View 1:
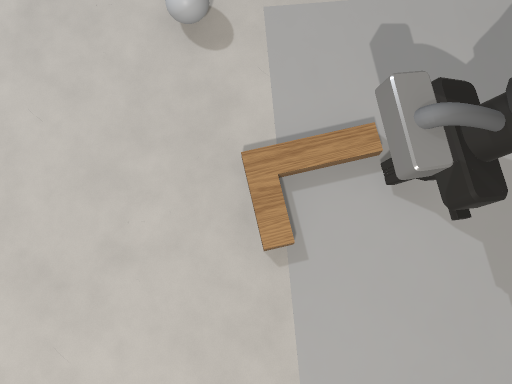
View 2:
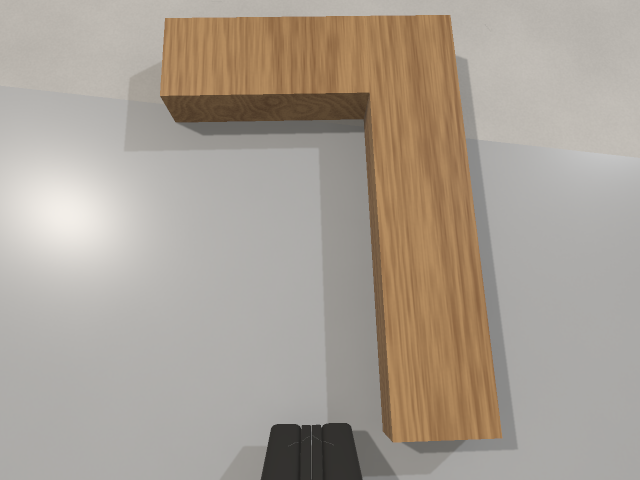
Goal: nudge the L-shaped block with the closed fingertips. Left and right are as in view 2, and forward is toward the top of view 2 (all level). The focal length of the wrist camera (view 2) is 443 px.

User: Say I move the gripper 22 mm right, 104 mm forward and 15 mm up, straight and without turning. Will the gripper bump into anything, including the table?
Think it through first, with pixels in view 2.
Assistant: Path of the gripper's tip: [311, 444] to [392, 54]
Height above the table: 5 mm to 20 mm
After 37 mm, a finger hits the L-shaped block at [386, 334].
Answer: Yes.
